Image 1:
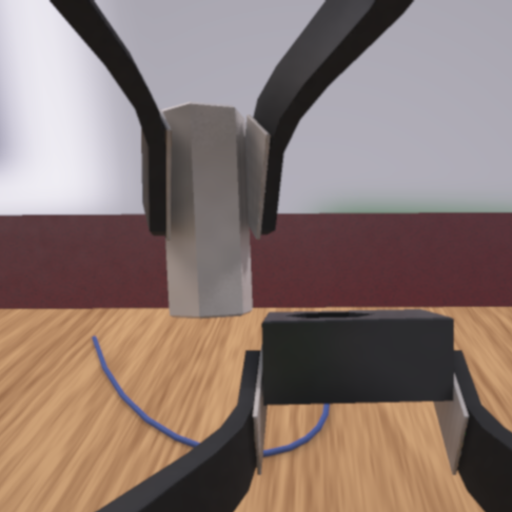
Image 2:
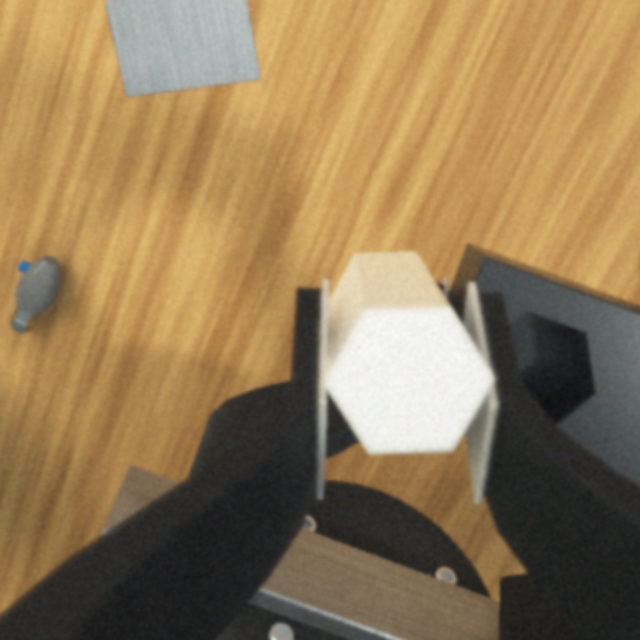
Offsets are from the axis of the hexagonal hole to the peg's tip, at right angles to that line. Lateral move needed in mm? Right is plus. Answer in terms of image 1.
25 mm

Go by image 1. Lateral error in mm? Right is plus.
-25 mm

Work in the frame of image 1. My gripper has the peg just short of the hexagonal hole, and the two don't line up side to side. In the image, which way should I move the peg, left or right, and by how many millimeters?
Right, 25 mm

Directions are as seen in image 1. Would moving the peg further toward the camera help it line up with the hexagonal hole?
Yes
